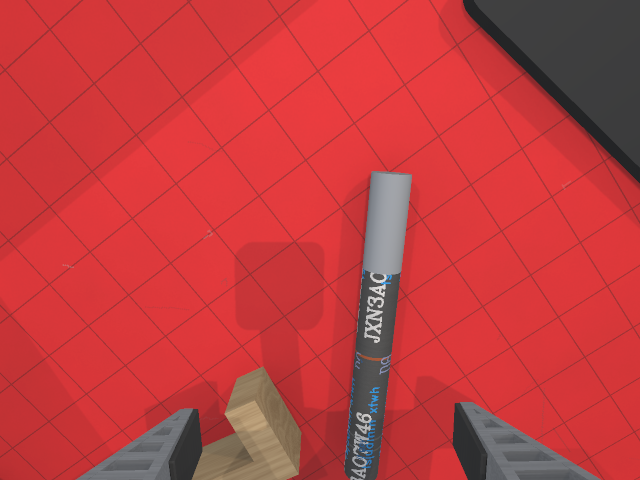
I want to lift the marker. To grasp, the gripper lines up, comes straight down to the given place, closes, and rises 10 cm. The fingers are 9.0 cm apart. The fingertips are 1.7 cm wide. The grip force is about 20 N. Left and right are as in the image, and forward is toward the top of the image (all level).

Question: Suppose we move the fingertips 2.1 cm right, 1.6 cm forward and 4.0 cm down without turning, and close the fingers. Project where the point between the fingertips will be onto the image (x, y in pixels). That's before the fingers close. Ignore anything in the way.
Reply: (373, 335)

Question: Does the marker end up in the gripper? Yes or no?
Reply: Yes

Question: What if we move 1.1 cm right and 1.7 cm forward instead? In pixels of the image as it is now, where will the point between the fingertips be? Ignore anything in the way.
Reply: (358, 383)

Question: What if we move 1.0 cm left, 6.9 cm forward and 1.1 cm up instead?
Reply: (294, 247)
